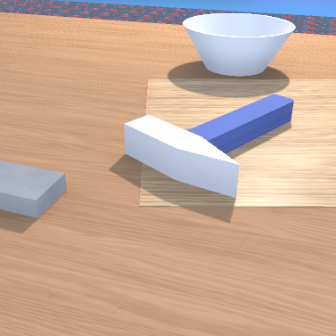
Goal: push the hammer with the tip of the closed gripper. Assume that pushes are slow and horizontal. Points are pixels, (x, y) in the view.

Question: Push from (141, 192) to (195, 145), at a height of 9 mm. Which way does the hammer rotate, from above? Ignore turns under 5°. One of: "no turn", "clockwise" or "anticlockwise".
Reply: anticlockwise
